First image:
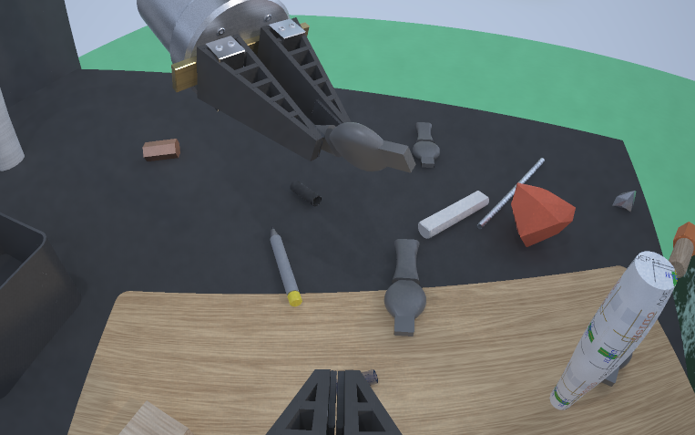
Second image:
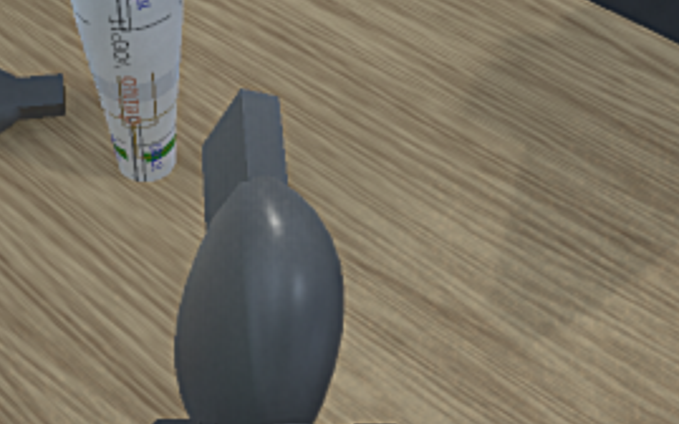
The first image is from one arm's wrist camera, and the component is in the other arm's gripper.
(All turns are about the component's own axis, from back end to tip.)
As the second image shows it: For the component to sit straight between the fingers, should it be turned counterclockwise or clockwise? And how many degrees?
24° counterclockwise
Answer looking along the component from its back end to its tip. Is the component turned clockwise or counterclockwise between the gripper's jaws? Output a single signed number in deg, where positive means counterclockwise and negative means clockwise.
-24
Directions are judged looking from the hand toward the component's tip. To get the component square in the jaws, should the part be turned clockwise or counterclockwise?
counterclockwise
